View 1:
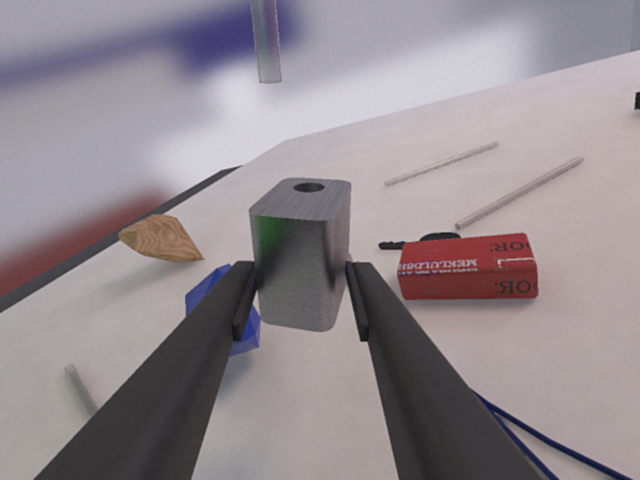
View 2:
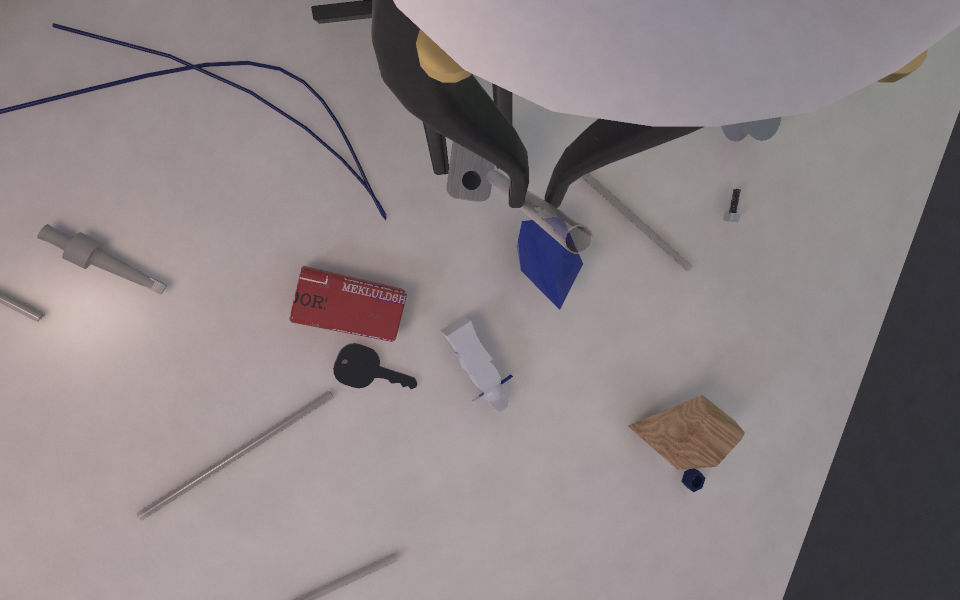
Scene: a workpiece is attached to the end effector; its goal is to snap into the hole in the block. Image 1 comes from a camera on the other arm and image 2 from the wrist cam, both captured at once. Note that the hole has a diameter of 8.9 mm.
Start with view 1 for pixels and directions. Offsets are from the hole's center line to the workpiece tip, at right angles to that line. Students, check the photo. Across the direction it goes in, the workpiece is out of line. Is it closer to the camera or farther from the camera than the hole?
Farther
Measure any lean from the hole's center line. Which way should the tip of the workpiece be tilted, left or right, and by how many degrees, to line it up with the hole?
Left, 2 degrees
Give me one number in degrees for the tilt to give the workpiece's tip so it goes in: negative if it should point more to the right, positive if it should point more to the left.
+2°
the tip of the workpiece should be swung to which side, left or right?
left
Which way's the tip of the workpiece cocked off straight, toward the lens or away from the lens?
Toward
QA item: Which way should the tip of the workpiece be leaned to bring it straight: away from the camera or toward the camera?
The tip should be leaned 9° away from the camera.
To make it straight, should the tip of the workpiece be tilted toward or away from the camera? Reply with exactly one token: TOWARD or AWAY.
AWAY
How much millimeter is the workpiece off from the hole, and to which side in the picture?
9 mm to the left
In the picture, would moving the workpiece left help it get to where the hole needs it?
No
